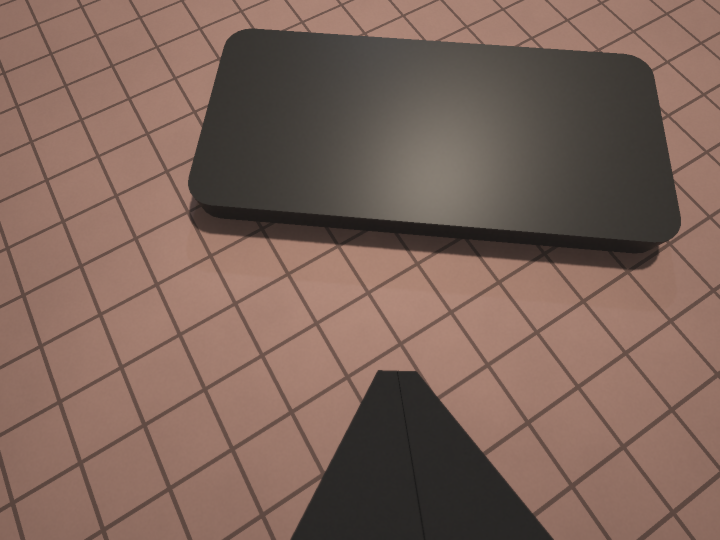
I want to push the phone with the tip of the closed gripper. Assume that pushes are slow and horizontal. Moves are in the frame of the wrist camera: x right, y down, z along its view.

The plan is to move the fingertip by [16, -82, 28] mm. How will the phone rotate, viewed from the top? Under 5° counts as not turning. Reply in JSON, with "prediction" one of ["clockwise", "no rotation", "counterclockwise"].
{"prediction": "no rotation"}

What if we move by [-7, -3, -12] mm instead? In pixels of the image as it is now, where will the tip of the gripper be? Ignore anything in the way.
[372, 388]
